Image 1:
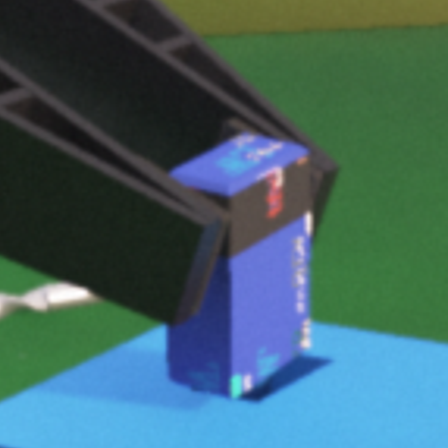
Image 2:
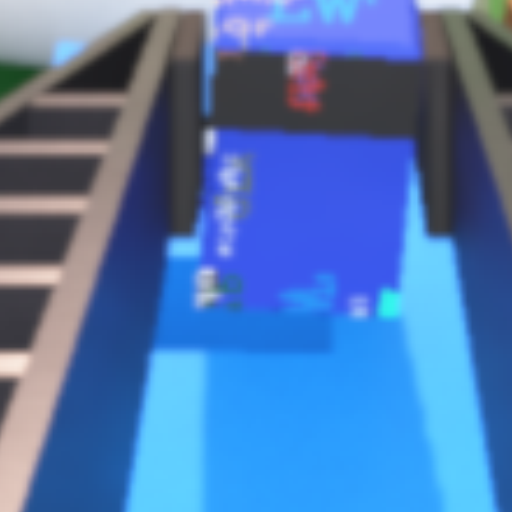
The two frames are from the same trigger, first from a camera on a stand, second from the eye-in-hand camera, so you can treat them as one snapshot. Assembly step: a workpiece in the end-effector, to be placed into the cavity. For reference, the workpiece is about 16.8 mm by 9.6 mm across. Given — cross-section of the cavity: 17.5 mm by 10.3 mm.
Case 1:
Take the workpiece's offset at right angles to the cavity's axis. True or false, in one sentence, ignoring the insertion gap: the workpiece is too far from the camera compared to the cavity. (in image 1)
False, it is not too far from the camera.

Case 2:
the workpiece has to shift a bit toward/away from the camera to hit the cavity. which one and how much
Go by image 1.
away, 5 mm

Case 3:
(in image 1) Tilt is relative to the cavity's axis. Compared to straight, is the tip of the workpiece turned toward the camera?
No

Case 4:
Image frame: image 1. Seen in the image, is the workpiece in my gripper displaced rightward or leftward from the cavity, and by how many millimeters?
Leftward, 3 mm

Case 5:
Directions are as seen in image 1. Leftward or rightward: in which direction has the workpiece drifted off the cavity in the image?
Leftward

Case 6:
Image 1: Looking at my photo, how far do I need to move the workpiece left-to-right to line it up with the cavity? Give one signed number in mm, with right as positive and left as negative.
+3 mm

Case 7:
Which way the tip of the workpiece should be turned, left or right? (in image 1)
It should be turned to the right.

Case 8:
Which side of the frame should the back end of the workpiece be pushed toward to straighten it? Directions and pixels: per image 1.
Left

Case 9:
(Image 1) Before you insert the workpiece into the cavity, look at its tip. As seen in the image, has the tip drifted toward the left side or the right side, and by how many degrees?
The left side, 2.3 degrees
